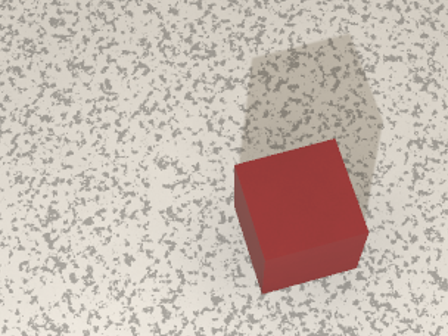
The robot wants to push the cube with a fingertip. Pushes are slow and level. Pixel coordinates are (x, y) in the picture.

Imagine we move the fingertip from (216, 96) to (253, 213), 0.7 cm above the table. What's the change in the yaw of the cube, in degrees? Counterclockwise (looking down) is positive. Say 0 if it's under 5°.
24
